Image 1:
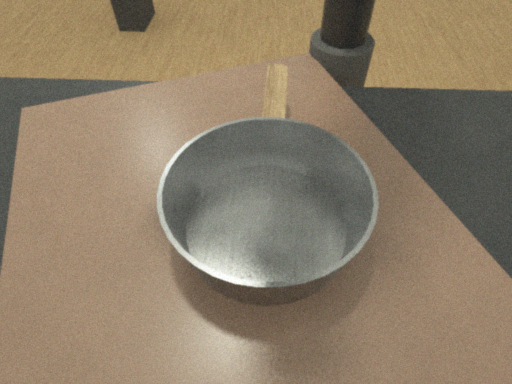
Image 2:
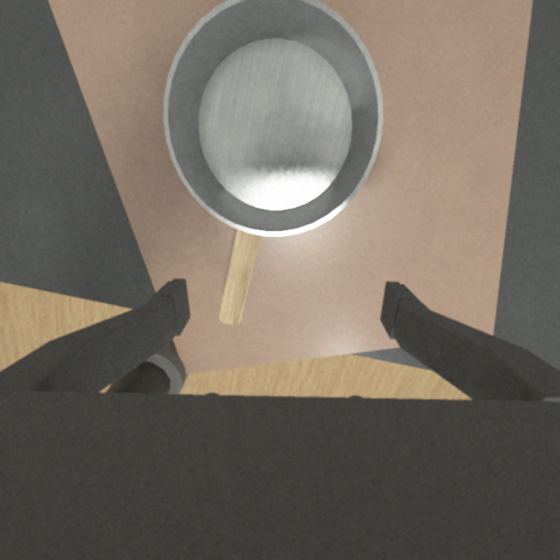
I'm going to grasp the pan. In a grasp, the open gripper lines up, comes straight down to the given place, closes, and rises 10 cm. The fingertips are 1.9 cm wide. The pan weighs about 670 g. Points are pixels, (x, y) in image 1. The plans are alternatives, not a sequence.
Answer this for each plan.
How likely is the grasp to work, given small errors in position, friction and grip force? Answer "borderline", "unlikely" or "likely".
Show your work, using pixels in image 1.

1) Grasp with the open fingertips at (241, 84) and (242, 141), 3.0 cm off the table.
Way in: a finger hits the pan at (231, 121).
Answer: unlikely

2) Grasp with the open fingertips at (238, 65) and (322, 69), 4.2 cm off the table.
Way in: clear.
The fingers overlap it by 0.8 cm from their tips.
They meet a corner or a slope.
That's too steep for friction to hold.
Answer: unlikely
